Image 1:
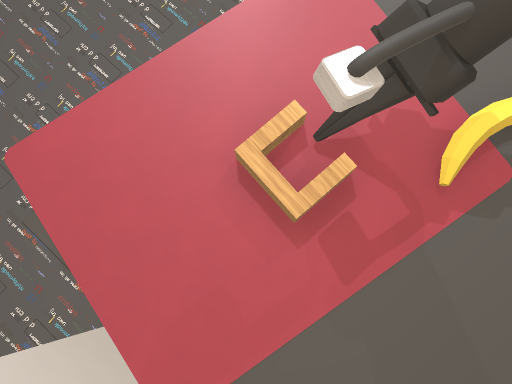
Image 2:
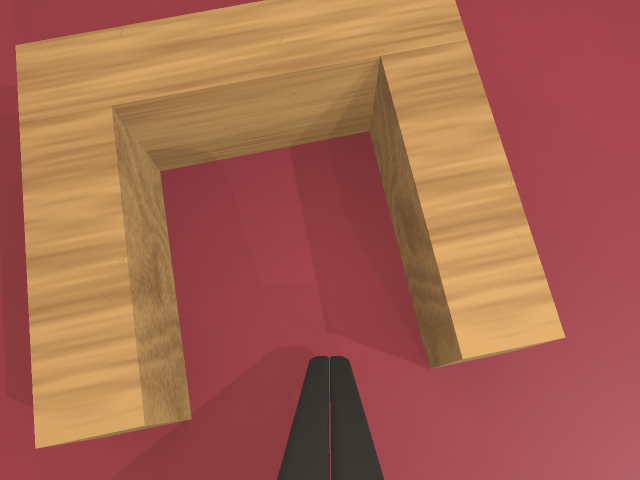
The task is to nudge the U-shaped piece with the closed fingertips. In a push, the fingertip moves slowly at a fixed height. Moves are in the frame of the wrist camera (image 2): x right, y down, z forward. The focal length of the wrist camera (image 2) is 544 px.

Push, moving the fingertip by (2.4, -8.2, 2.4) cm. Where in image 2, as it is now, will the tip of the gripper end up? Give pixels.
(418, 37)

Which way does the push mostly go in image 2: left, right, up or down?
up

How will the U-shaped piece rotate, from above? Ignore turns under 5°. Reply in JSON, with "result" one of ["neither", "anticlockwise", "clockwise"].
{"result": "anticlockwise"}

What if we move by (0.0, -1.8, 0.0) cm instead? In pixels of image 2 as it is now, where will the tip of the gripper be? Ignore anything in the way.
(329, 285)
